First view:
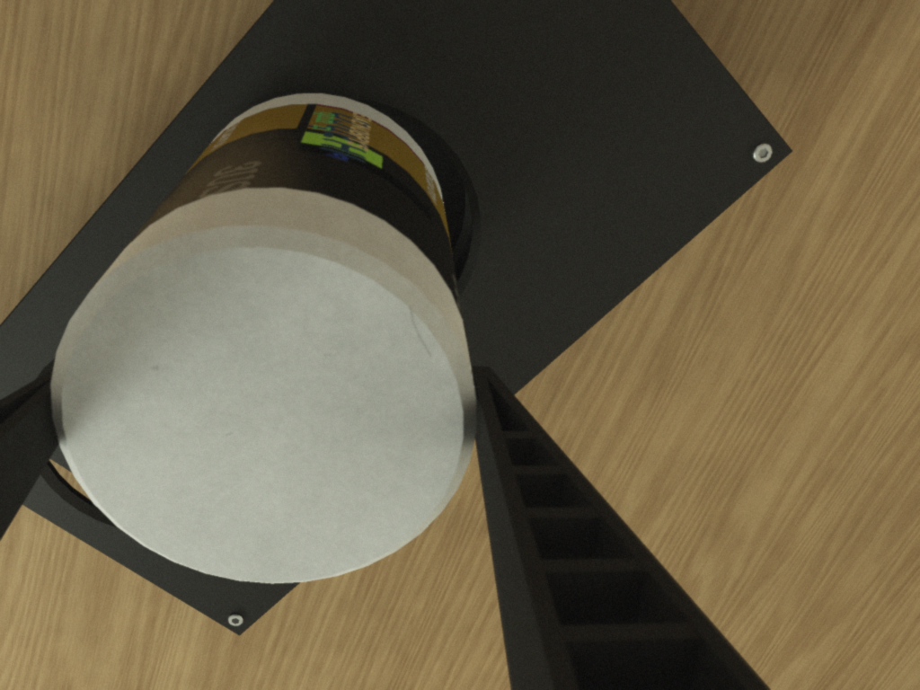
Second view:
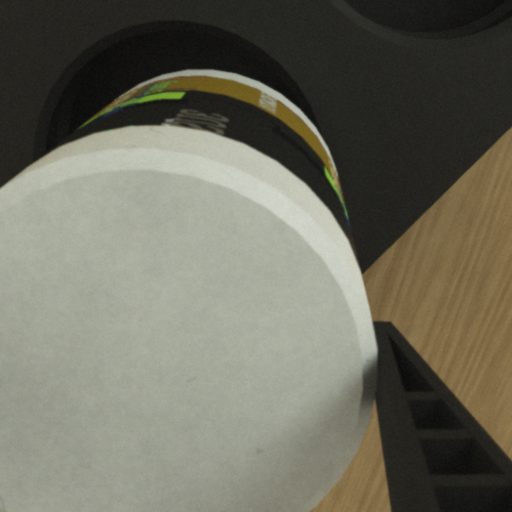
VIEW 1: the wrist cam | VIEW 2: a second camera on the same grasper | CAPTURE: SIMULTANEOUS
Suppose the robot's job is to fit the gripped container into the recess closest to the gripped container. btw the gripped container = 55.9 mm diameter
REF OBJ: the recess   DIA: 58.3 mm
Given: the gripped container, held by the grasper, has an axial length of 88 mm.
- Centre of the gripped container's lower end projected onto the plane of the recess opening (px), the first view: (322, 209)
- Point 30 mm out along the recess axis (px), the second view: (164, 205)
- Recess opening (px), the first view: (349, 233)
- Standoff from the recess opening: 0.0065 m
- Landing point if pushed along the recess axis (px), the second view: (211, 196)
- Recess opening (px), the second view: (181, 171)

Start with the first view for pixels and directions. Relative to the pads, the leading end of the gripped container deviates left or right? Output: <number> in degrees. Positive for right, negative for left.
0

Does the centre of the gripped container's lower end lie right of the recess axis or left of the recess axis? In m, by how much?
Left, 0.0072 m

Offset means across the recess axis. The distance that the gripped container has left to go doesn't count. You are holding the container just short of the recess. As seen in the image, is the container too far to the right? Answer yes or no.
No
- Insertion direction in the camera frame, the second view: [-0.07, -0.34, 0.94]
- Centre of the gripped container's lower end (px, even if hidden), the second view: (208, 204)
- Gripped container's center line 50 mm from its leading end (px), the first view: (297, 311)
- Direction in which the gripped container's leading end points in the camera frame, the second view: [-0.07, -0.34, 0.94]
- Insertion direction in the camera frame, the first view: [-0.07, -0.45, 0.89]
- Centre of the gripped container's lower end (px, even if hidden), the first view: (320, 218)

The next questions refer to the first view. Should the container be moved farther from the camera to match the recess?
Yes

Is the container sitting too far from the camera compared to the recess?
No
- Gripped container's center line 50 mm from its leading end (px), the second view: (183, 280)

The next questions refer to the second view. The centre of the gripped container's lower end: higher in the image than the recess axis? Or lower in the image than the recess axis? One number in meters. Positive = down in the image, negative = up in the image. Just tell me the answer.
+0.0058

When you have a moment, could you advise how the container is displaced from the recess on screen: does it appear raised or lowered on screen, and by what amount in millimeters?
Lowered, 5.8 mm
